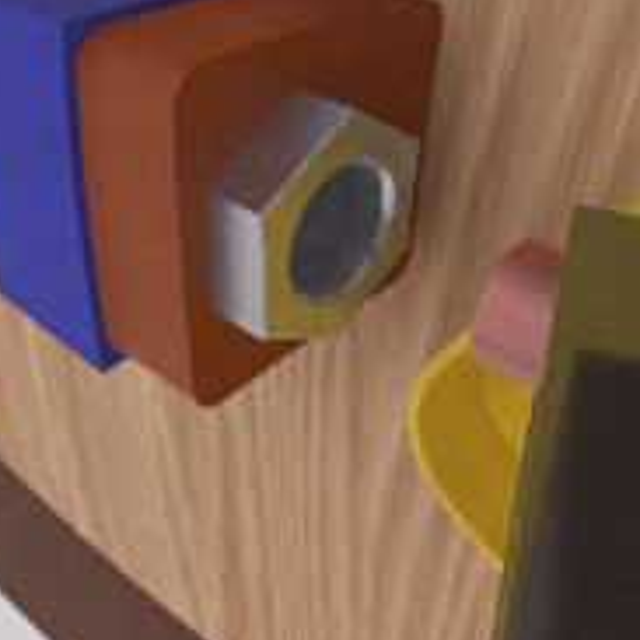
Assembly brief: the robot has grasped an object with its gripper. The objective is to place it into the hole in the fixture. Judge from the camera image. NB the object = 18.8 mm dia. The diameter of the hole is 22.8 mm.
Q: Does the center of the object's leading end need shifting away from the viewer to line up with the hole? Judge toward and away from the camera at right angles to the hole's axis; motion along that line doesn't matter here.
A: yes
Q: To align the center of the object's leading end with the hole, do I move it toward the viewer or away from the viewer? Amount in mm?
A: 3.4 mm away
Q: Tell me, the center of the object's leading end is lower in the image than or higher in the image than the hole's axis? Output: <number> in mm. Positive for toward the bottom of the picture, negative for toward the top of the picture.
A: -1.4
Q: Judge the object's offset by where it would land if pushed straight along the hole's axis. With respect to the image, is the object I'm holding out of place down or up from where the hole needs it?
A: up
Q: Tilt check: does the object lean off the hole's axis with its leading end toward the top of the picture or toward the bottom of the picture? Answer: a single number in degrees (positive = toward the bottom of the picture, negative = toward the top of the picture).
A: 1.4
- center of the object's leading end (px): (508, 301)
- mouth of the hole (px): (344, 233)
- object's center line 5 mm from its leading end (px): (539, 315)
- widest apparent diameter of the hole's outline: 146 px
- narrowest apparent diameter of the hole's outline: 79 px
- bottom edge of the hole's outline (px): (313, 299)
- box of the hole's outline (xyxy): [294, 165, 389, 300]
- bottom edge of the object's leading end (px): (480, 363)
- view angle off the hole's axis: 56.6°
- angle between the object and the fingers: 65.2°
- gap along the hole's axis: 31.6 mm
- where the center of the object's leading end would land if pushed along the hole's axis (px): (337, 220)
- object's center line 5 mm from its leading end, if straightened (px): (539, 316)
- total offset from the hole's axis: 3.7 mm
